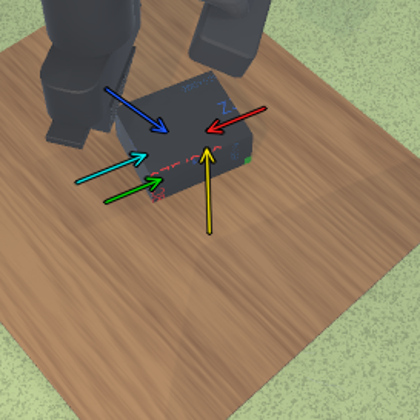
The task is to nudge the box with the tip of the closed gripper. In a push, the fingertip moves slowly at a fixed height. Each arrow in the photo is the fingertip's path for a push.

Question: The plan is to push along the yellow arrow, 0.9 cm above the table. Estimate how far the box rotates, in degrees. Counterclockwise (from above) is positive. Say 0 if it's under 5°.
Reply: 23
